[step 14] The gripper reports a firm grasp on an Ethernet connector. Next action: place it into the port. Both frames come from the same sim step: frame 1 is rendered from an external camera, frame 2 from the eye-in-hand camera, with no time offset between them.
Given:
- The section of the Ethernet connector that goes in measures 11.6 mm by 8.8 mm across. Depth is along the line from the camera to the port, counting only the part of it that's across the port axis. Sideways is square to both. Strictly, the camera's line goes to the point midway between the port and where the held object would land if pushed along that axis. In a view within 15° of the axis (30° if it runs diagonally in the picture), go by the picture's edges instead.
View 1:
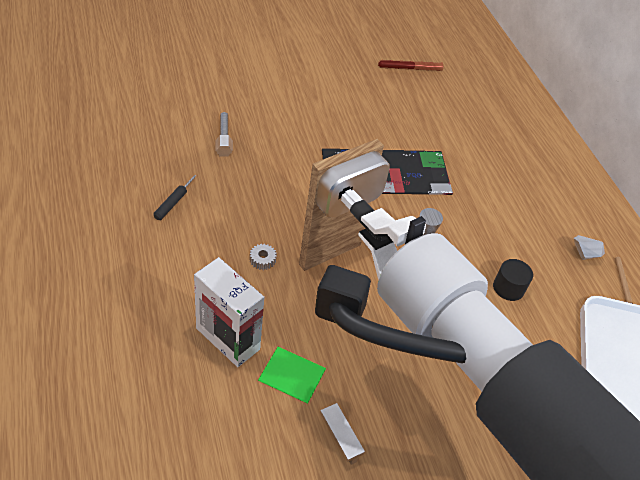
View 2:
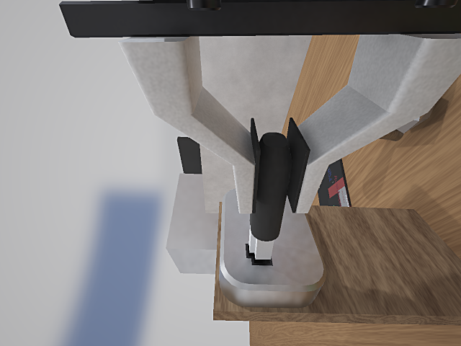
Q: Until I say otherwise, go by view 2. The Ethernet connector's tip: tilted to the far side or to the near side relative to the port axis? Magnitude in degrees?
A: far side, 2°

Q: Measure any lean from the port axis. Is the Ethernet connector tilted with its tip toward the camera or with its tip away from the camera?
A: It's tilted 2° with its tip away from the camera.

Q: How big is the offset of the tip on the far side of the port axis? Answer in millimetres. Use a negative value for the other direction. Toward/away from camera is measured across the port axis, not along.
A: 0

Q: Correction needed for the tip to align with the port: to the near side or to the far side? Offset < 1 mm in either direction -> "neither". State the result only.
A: neither

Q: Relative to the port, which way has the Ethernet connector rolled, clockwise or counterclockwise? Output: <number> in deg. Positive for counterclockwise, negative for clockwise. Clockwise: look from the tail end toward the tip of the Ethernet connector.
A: 0

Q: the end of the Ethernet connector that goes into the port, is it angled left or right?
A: right

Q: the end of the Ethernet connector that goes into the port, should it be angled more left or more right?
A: left
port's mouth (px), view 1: (345, 192)
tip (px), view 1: (347, 195)
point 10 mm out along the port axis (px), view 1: (352, 200)
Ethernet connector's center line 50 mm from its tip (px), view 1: (382, 232)
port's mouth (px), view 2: (260, 251)
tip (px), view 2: (261, 248)
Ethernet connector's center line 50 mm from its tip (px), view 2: (273, 152)
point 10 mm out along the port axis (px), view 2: (263, 237)
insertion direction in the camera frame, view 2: [-0.05, 0.81, 0.59]
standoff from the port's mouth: 3 mm
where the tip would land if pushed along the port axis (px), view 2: (260, 251)
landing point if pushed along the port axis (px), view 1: (345, 193)
